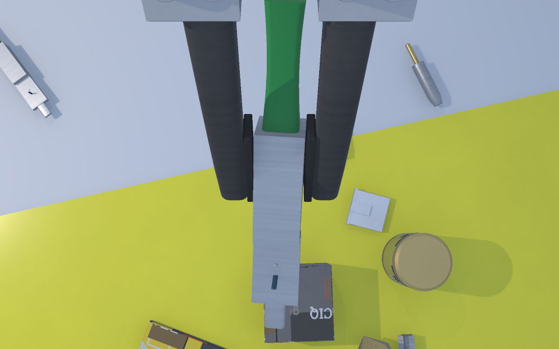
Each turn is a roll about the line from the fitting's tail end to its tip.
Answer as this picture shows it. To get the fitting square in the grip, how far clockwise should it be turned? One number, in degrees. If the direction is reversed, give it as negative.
-5

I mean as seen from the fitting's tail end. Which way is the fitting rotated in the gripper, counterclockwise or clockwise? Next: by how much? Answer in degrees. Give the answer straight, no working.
Clockwise, 5°
